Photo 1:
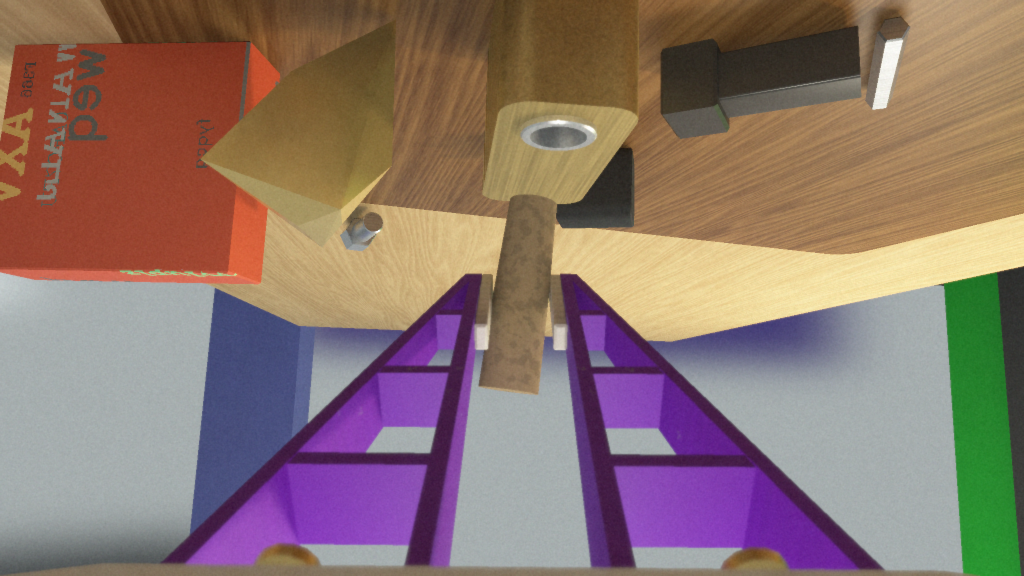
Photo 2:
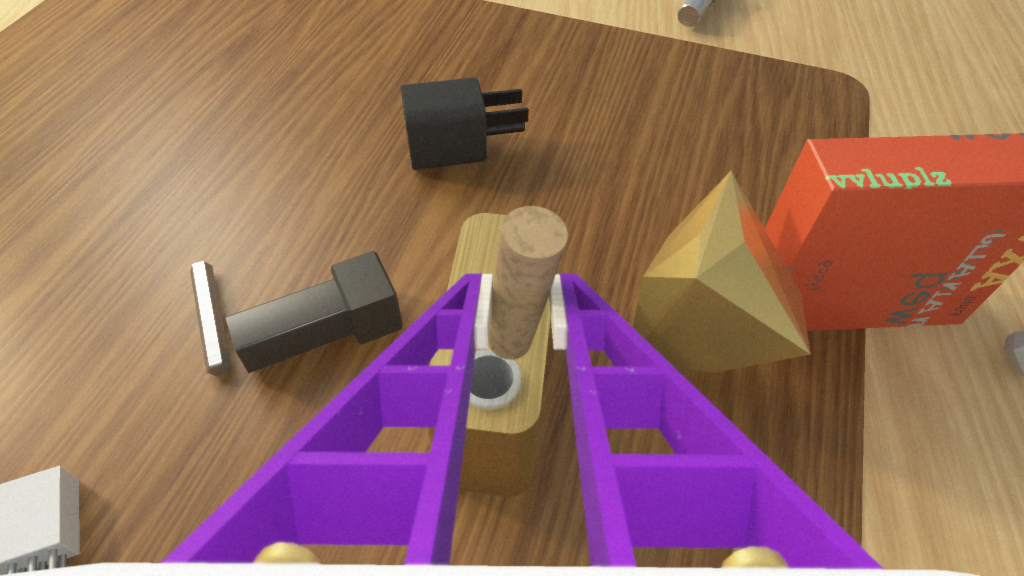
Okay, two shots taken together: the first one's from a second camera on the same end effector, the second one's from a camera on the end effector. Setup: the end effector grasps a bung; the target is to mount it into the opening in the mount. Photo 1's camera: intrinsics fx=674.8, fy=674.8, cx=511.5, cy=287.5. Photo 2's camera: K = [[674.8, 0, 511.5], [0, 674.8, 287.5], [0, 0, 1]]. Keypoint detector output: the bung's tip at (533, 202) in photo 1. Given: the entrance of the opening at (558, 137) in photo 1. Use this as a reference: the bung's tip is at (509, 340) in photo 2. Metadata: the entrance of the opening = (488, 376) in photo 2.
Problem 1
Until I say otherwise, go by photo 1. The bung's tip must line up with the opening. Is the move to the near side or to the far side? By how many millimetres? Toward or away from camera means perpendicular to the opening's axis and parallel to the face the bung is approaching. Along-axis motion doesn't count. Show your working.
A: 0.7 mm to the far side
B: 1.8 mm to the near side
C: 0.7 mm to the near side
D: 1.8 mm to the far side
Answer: Photo 1: tip at (533, 202), opening at (558, 137)
Photo 2: tip at (509, 340), opening at (488, 376)
Let g be the gap along the axis, d the offset away from photo 1's camera, and s the offset to the right in photo 1
s ≈ -5.3 mm
In photo 1 it looks 14.4 mm out along the axis: 0.93 g + 0.37 d + 0.01 s = 14.4
In photo 2 it looks 8.7 mm out along the axis: 0.49 g + 0.87 d + 0.02 s = 8.7
Solving: g = 14.8 mm, d = 1.8 mm
Answer: B
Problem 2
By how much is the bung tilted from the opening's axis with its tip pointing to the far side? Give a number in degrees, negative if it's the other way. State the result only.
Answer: 2
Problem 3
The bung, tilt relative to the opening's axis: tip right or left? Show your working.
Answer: Tip at (533, 202)
30 mm back along its center line: (515, 333)
If it were straight, that would be at (529, 335)
The difference has a component of 13.5 px left
At about 4.58 px/mm, that's 13.5 / 4.58 = 2.9 mm
Its rear end leans asin(2.9 / 30) = 6° that way, so its tip points right
Answer: Right
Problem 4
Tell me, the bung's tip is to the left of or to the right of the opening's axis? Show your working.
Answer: Tip at (533, 202), opening at (558, 137)
Gap along the axis ≈ 14.7 mm
Pushed straight in, it lands at (535, 140)
Its miss has a component of 23.1 px left
Scale that way ≈ 4.39 px/mm
Offset = 23.1 / 4.39 = 5.3 mm
Answer: Left
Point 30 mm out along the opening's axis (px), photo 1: (555, 267)
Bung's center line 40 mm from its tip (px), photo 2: (533, 239)
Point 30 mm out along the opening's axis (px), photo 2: (487, 311)
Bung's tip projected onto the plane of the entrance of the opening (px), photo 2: (508, 370)
